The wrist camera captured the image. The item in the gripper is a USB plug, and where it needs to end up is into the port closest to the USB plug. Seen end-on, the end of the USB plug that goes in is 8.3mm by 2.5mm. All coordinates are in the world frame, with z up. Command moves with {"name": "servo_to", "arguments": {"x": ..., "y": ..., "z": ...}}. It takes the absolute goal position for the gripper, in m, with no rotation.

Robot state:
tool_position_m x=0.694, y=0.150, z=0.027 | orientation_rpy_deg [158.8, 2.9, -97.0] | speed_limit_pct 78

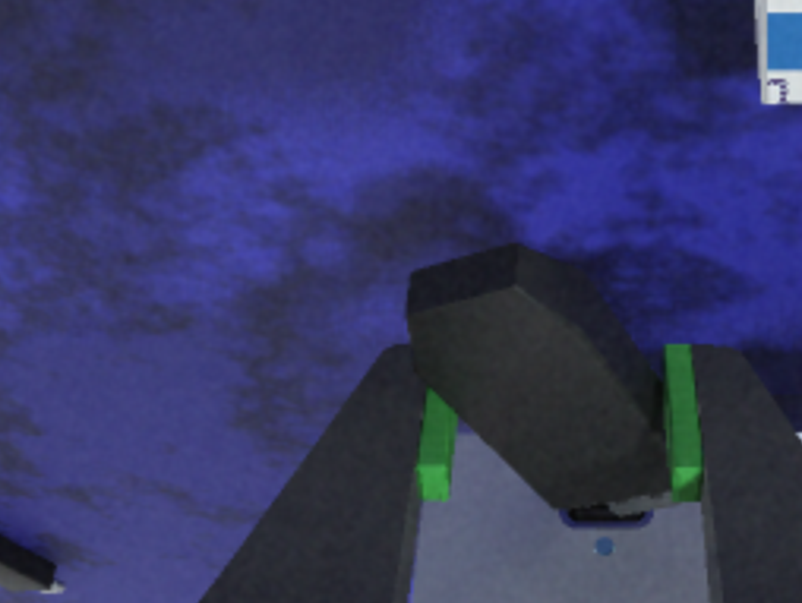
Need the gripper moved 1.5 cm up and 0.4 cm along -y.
{"name": "servo_to", "arguments": {"x": 0.694, "y": 0.146, "z": 0.042}}

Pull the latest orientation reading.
[158.8, 2.9, -97.0]
